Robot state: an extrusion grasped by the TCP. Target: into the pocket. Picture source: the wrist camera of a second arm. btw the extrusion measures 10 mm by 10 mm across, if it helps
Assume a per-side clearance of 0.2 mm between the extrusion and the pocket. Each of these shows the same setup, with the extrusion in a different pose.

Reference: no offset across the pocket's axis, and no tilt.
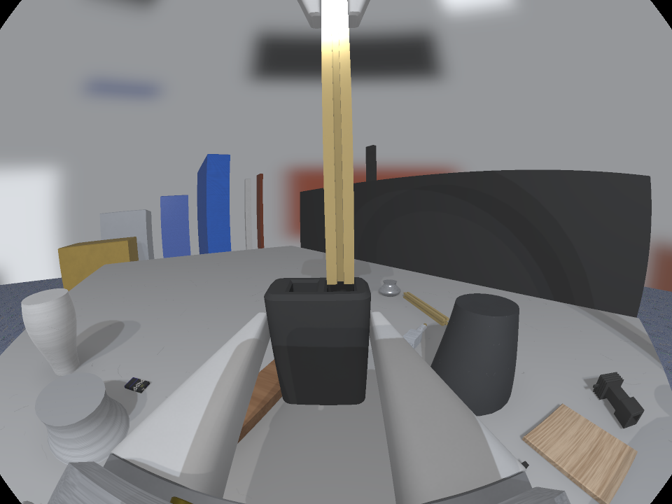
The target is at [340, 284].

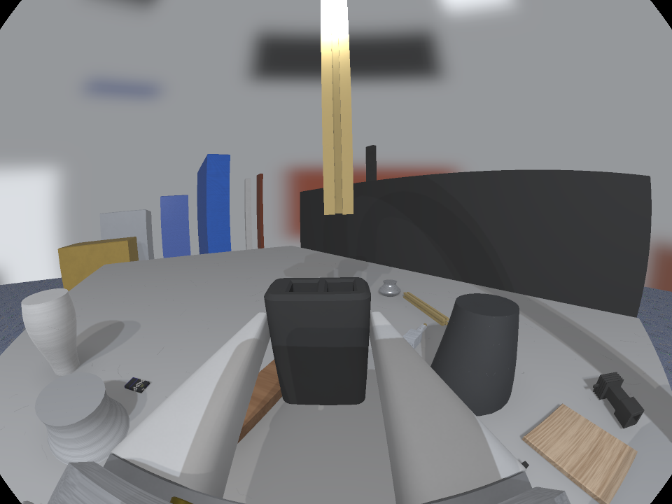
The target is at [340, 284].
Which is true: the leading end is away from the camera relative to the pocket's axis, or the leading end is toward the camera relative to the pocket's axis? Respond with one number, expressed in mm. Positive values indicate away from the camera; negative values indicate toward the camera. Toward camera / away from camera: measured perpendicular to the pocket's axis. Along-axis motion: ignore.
-0.1
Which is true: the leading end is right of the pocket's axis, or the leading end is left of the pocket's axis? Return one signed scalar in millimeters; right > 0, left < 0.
-0.1
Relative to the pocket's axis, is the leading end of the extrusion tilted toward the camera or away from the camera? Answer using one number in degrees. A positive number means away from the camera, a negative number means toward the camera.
+0.1
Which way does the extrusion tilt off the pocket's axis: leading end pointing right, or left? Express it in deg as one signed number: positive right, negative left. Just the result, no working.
0.0

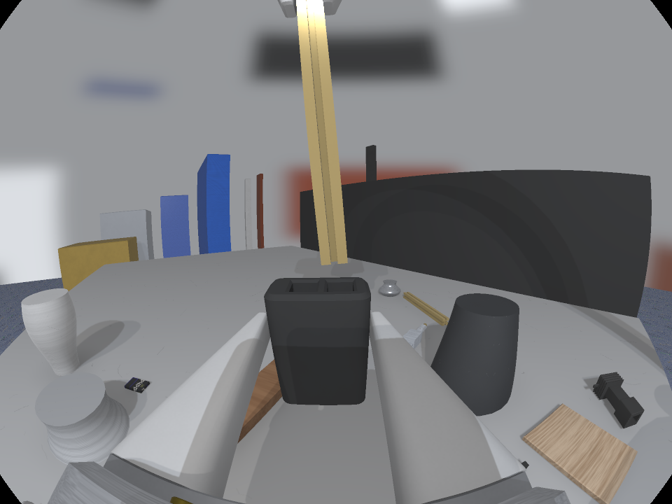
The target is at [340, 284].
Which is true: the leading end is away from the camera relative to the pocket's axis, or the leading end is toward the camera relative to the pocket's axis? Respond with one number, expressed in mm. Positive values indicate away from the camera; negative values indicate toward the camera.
+4.4
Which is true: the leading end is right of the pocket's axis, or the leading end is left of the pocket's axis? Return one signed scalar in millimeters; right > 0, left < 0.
-2.1
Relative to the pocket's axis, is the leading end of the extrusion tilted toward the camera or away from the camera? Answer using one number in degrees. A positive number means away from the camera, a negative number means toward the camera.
+3.4
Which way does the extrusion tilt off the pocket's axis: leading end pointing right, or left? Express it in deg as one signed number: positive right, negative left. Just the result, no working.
+4.0

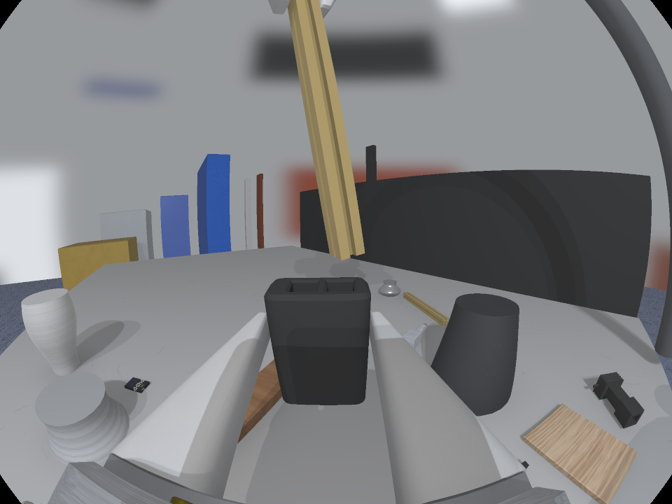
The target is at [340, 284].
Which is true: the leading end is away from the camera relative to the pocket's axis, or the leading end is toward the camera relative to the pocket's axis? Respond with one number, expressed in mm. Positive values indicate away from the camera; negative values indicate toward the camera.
+1.9
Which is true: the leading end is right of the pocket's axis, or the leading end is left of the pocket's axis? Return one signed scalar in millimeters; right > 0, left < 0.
+2.7
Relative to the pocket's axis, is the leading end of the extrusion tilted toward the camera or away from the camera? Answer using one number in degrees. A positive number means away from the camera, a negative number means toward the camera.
+0.2
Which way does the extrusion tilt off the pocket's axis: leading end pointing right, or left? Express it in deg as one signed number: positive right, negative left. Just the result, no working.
+8.3

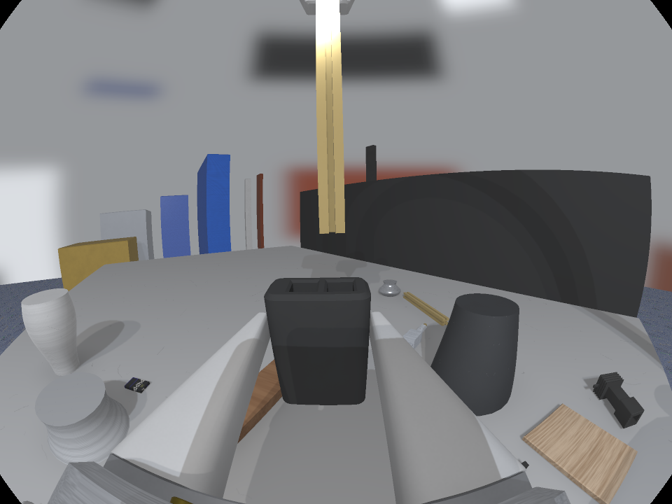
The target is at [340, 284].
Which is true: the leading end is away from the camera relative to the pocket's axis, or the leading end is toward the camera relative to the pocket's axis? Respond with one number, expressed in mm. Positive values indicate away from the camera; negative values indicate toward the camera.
+11.2
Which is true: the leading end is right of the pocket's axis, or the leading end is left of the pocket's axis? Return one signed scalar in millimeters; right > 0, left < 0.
-2.9
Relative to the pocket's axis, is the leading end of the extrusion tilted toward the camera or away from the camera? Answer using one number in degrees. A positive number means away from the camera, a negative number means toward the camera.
0.0
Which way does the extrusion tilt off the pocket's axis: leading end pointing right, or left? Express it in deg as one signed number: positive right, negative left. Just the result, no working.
0.0

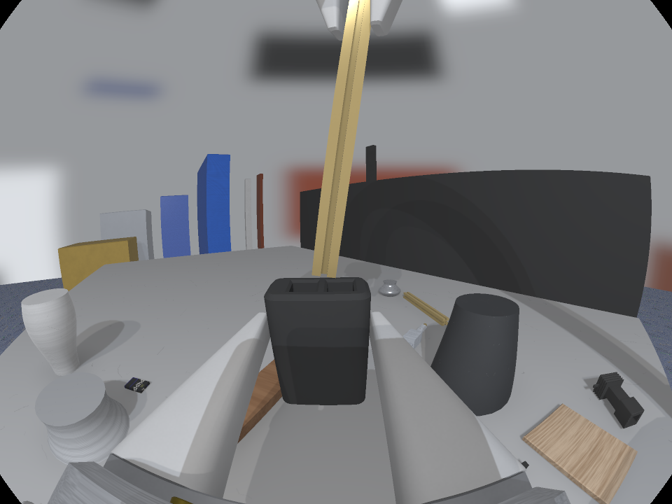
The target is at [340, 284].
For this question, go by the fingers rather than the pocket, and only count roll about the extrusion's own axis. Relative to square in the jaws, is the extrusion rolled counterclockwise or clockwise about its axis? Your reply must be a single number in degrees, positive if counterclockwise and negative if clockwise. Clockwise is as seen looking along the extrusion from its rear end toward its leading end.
+24.0
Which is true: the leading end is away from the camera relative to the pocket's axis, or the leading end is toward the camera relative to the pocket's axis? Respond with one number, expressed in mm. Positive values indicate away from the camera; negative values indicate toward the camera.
+12.1
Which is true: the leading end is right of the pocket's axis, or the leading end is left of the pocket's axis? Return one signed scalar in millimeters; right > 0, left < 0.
-6.5
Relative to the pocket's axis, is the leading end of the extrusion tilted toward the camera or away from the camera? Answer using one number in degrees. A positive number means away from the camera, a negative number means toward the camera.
+4.1
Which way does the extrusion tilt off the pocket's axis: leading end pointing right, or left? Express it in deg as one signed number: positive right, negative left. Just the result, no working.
-8.6

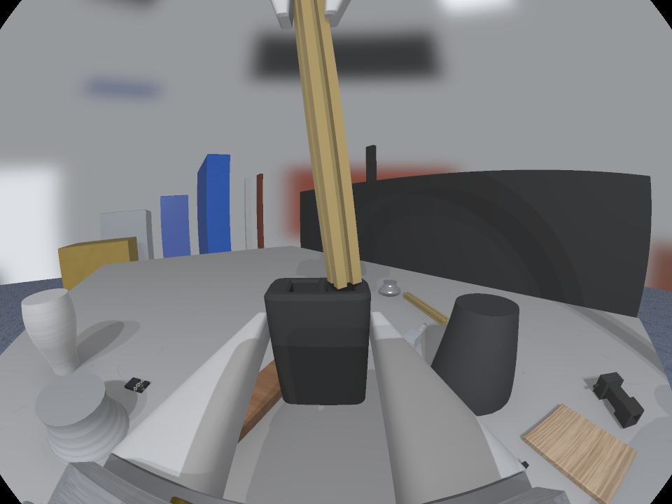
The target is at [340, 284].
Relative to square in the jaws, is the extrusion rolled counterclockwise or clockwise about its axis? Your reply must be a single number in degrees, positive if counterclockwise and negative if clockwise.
+24.7
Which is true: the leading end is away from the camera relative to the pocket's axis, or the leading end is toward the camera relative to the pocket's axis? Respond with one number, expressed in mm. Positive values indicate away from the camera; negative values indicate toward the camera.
0.0
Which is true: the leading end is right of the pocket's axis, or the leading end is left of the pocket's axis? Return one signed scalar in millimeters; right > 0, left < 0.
+1.6
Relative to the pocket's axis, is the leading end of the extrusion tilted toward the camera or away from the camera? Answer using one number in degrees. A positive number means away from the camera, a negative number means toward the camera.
+1.7
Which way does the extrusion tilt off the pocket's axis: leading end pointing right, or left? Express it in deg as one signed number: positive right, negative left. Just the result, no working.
+5.8
